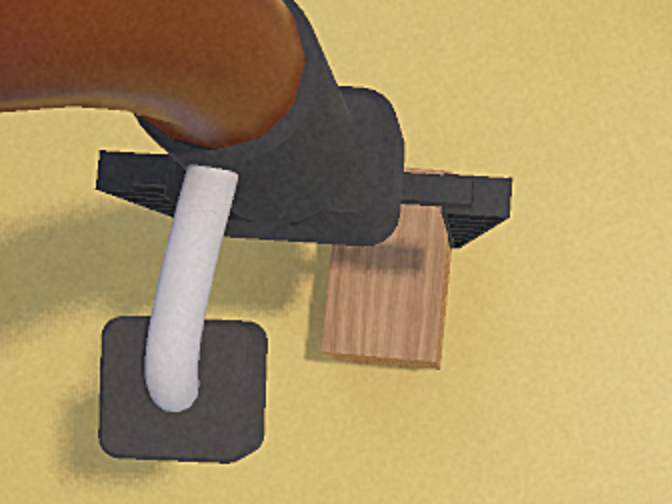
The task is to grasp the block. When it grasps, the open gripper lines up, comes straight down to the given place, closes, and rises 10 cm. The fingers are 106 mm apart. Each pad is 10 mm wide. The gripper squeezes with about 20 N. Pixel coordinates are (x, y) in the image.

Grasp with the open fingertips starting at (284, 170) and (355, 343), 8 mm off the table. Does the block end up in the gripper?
No
